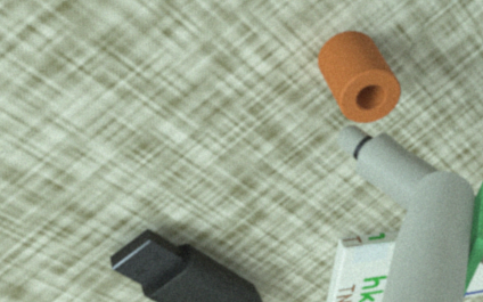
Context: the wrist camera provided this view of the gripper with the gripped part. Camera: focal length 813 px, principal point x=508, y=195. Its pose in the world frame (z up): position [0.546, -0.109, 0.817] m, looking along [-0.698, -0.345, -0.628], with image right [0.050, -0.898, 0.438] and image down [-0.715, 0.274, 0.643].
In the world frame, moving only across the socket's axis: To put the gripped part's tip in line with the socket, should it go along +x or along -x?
-x

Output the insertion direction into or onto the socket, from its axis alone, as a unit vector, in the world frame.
[0.00, 0.00, -1.00]

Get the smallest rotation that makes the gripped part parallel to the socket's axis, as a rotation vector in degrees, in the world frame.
[-29, 11, 0]

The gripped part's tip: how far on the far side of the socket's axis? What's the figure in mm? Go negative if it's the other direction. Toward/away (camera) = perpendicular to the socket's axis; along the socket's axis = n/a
-3.7

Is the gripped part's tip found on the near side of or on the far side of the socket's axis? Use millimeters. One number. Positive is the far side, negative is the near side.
-3.7

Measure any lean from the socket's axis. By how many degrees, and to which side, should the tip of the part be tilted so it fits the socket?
24° to the right

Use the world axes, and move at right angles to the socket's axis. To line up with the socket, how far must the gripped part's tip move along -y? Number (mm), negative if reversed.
9.5

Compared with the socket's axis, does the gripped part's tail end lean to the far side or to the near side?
far side

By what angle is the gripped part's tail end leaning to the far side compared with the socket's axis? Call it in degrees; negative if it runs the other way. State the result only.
20

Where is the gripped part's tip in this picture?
x=344, y=134

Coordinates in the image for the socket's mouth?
x=371, y=97

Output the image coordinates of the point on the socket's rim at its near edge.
x=365, y=87

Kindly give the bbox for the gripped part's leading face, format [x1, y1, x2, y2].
[337, 124, 352, 143]

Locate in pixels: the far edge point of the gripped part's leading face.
x=346, y=140

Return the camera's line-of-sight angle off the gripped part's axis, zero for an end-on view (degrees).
64

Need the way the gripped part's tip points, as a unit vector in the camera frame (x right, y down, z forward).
[-0.80, -0.55, 0.25]

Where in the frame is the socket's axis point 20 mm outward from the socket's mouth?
x=403, y=152

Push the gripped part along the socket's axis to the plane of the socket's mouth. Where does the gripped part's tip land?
x=329, y=105

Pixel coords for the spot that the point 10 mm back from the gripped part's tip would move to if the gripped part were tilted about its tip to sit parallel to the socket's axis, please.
x=360, y=163
